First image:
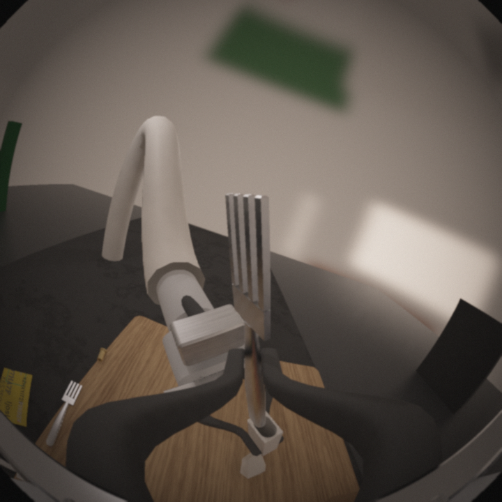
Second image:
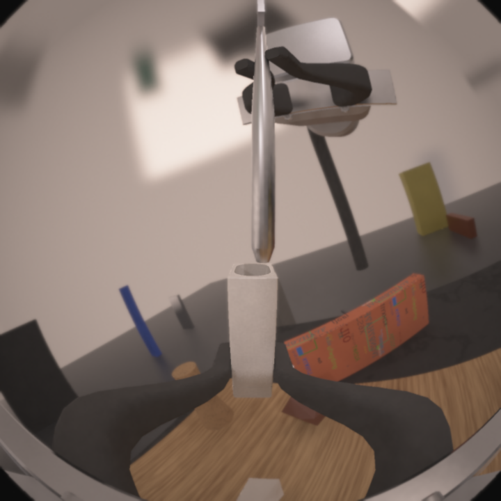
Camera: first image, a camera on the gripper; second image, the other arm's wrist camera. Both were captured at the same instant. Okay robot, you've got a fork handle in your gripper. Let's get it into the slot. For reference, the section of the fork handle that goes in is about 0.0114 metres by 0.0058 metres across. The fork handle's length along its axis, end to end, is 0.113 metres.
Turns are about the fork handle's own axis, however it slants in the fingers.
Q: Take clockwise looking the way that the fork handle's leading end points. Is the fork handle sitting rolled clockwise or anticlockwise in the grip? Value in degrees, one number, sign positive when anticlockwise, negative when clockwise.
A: 30
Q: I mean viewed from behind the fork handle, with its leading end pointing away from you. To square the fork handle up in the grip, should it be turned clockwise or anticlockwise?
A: Clockwise
